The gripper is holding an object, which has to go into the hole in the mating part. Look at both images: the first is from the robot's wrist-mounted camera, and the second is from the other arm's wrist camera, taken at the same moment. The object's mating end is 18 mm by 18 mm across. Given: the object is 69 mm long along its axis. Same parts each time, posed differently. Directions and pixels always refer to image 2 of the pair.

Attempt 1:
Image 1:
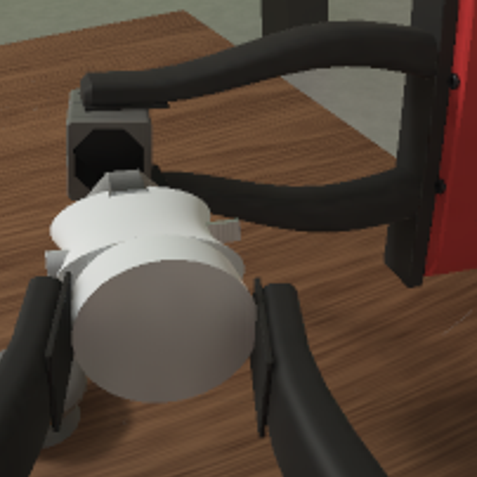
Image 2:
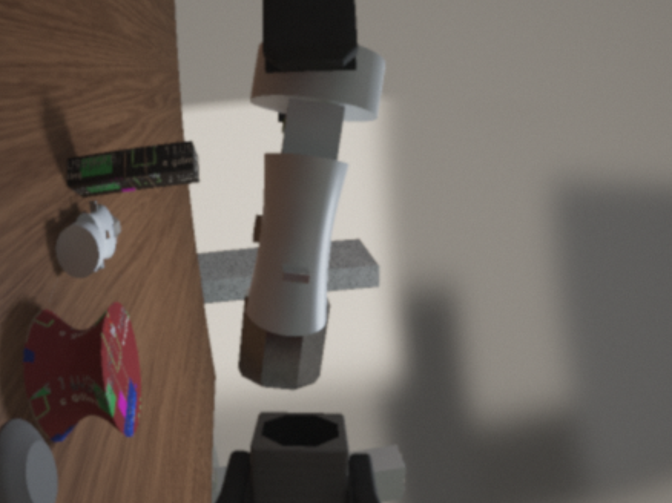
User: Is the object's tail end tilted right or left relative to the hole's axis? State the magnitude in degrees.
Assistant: right, 6°
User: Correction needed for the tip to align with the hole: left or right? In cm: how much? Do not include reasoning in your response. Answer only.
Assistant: right, 0.53 cm
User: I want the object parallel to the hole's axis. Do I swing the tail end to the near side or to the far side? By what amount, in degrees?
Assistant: far side, 4°
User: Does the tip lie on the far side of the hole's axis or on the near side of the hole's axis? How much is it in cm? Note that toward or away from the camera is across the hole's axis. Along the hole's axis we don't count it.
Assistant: near side, 0.33 cm
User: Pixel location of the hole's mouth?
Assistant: (300, 429)
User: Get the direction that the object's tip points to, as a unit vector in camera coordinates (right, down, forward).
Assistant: [-0.14, 0.95, 0.26]

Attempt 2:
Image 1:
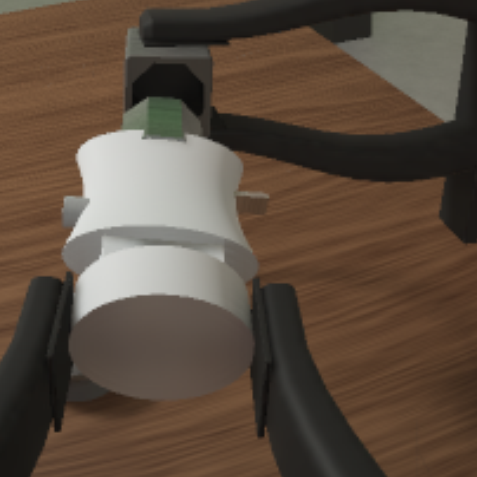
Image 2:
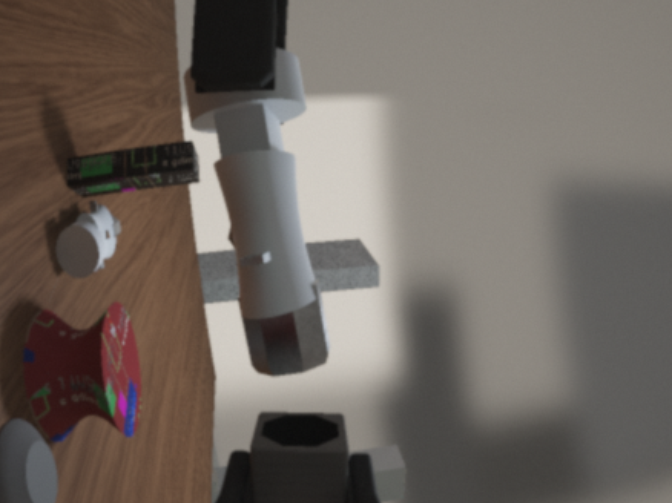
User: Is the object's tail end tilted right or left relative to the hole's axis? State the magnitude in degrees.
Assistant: left, 11°
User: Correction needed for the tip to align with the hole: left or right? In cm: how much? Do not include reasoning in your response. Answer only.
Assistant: right, 0.19 cm
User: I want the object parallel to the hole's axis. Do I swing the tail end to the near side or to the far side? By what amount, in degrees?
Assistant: near side, 1°
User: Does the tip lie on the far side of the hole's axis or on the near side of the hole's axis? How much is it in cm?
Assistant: far side, 0.23 cm
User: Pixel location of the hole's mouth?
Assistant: (300, 429)
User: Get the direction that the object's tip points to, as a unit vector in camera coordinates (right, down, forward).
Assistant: [0.16, 0.97, 0.20]
